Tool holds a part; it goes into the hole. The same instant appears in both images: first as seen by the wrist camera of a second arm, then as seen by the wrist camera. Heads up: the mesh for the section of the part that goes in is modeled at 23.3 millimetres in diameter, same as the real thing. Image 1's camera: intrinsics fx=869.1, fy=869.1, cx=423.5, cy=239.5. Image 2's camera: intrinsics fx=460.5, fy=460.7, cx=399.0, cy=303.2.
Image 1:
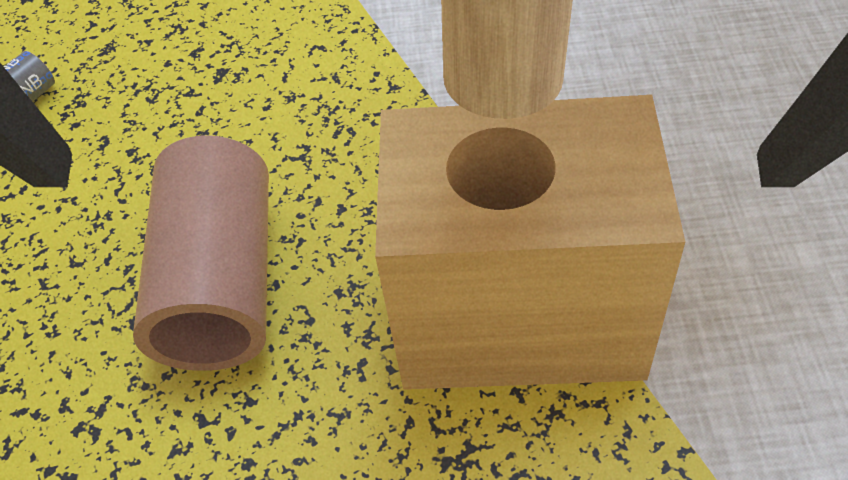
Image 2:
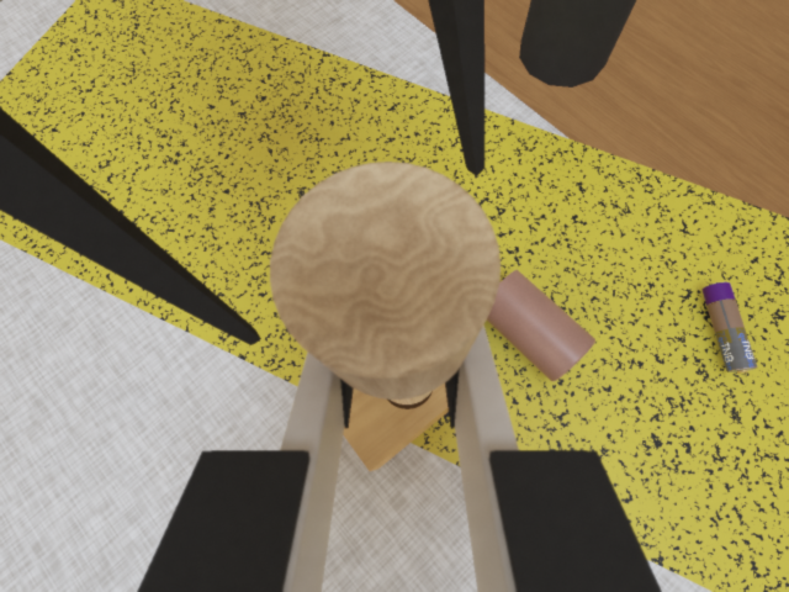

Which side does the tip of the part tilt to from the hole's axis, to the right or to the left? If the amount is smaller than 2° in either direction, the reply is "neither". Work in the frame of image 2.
neither

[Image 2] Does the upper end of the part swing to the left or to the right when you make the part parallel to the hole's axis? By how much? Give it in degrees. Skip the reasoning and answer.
1° right

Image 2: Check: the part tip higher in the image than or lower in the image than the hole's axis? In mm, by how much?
1.1 mm lower

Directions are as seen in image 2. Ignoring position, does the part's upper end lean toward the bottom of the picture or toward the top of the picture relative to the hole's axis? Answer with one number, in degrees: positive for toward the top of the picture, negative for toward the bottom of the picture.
-2

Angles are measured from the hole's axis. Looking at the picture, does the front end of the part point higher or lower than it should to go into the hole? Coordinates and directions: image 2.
higher

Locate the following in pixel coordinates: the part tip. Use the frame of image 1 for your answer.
[503, 76]

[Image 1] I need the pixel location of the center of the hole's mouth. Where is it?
[500, 167]

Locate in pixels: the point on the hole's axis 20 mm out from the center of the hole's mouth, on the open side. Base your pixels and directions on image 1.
[499, 100]

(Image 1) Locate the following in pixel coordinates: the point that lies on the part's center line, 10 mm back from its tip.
[504, 35]

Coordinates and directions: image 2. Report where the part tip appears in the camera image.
[406, 374]

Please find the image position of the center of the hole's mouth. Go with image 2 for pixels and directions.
[407, 382]

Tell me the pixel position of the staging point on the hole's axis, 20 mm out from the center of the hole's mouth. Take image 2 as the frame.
[406, 374]

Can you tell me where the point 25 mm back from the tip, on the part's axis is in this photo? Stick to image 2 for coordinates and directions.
[404, 363]

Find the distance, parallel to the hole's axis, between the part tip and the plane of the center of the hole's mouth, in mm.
25.7 mm

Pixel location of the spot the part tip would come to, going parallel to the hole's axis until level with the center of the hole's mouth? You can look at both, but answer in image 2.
[407, 384]

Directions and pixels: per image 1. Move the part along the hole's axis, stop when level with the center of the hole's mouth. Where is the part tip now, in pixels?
[503, 164]
